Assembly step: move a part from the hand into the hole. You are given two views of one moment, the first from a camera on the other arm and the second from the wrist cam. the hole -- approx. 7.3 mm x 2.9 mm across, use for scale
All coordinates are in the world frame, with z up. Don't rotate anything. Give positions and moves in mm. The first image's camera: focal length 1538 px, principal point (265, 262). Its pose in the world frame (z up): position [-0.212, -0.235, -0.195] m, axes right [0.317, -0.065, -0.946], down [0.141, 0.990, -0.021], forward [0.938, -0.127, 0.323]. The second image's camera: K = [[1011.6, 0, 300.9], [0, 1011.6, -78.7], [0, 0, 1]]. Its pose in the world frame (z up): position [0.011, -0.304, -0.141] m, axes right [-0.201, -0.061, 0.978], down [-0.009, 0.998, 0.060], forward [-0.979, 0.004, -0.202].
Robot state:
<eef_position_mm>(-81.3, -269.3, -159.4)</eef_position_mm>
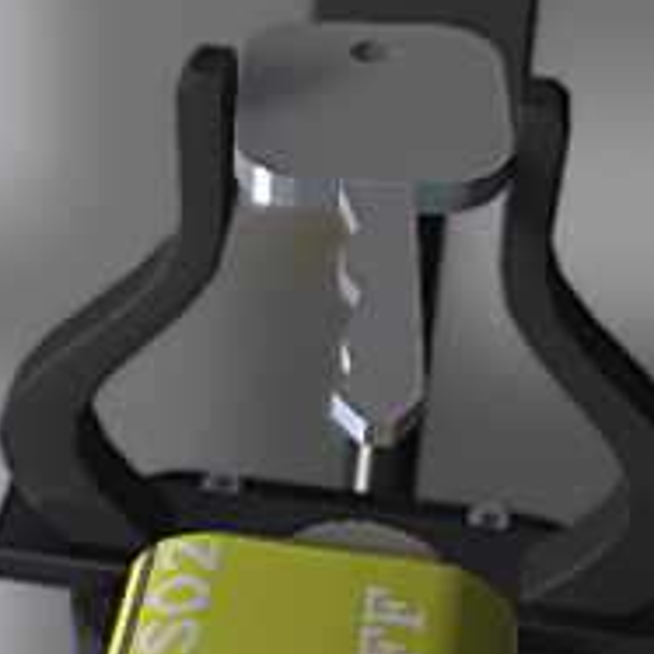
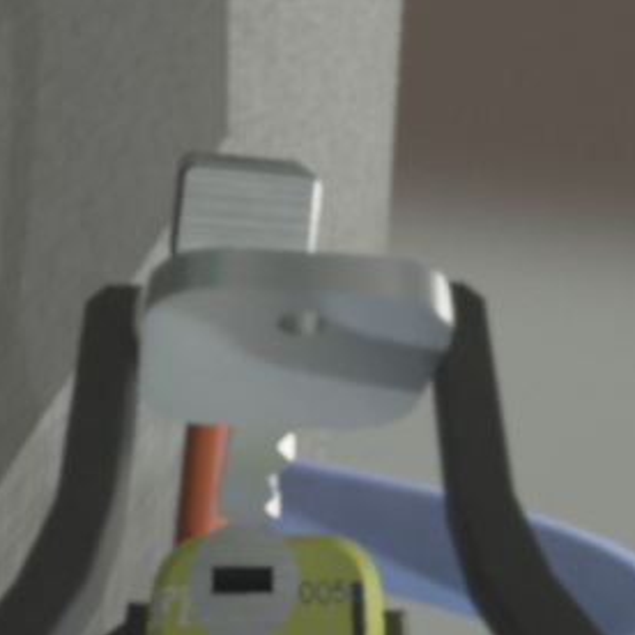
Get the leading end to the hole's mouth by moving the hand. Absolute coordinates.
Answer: (-85.7, -258.8, -160.1)
